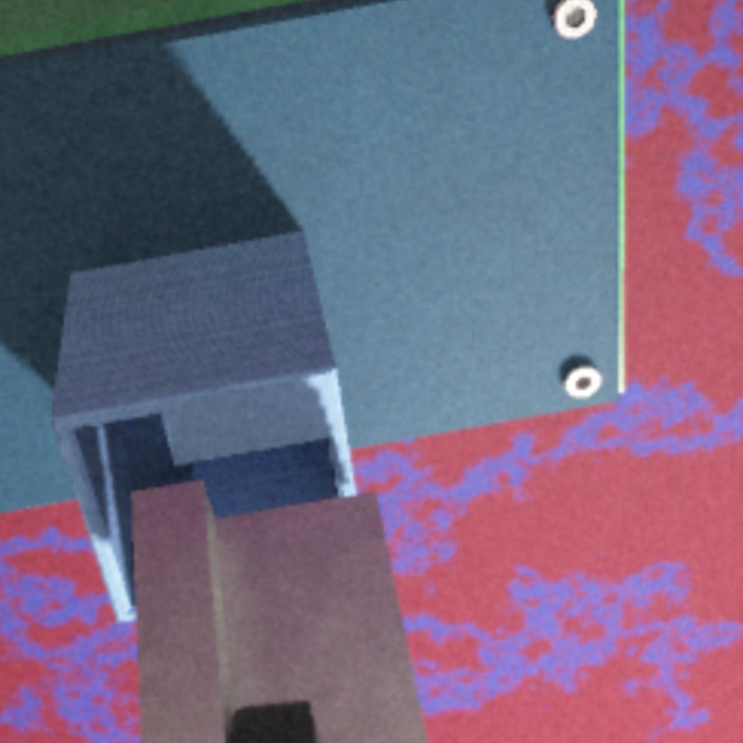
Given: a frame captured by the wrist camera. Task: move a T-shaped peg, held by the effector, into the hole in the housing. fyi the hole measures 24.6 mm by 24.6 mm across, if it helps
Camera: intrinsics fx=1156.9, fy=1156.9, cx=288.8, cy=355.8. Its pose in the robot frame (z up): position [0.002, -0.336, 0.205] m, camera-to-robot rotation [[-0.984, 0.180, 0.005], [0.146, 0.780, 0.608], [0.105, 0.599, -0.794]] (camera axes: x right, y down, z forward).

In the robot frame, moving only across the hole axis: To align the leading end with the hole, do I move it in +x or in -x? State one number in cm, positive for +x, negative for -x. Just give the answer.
0.45

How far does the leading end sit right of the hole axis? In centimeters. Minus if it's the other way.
0.46

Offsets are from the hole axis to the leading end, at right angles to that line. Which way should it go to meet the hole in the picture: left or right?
Left

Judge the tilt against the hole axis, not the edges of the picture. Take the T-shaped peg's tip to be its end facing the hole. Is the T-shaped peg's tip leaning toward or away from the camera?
It's leaning toward the camera.

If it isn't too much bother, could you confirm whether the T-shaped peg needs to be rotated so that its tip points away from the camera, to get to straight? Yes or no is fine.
Yes

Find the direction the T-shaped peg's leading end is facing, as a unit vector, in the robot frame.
[-0.01, -0.20, -0.98]

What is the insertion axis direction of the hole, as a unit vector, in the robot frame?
[0.00, 0.09, -1.00]

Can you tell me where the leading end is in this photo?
[267, 535]

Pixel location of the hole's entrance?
[219, 504]

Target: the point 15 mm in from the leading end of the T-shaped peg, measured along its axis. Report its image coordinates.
[285, 674]

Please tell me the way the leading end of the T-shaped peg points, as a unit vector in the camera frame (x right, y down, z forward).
[-0.12, -0.74, 0.66]

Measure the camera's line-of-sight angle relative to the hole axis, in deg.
39.4 deg

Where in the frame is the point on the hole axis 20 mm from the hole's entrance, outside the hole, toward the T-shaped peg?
[229, 648]

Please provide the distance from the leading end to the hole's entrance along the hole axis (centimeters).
0.53 cm

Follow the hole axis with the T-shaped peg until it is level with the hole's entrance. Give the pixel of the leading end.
[263, 502]

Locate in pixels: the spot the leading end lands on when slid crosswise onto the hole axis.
[222, 538]

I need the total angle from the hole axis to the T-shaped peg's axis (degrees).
16.3 deg
